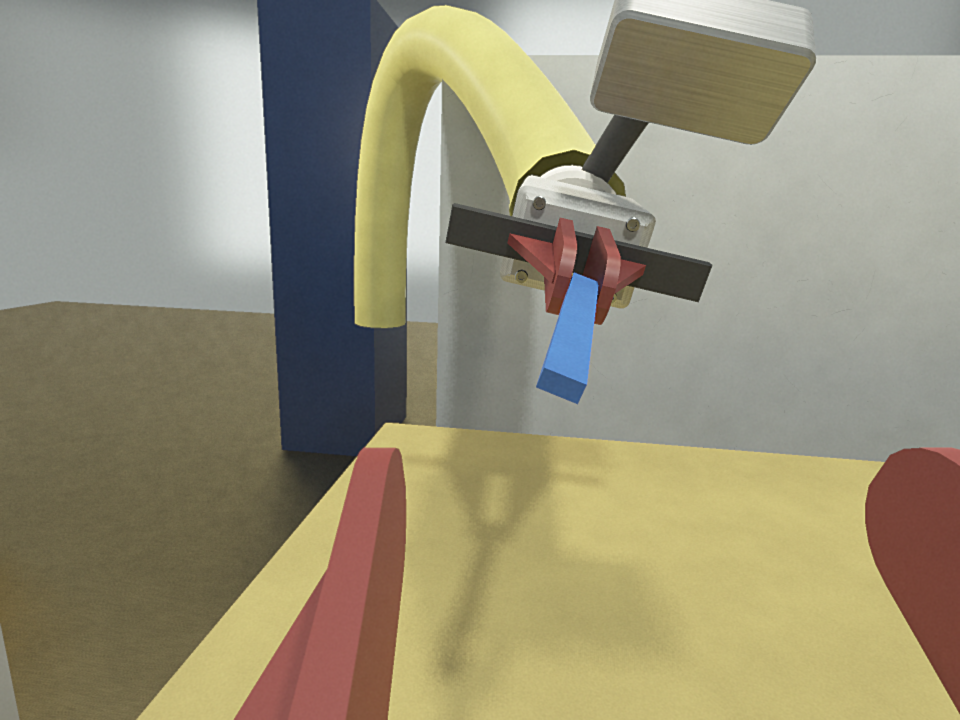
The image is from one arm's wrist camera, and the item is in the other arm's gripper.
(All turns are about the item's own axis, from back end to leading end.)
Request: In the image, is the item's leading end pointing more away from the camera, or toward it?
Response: Toward
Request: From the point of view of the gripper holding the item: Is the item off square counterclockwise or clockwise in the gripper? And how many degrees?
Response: 7° counterclockwise
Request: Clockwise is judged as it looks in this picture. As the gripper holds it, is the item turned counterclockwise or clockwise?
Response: Clockwise
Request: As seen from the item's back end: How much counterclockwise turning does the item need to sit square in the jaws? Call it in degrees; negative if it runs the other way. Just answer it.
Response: -7
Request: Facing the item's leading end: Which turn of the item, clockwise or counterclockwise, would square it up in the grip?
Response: Counterclockwise
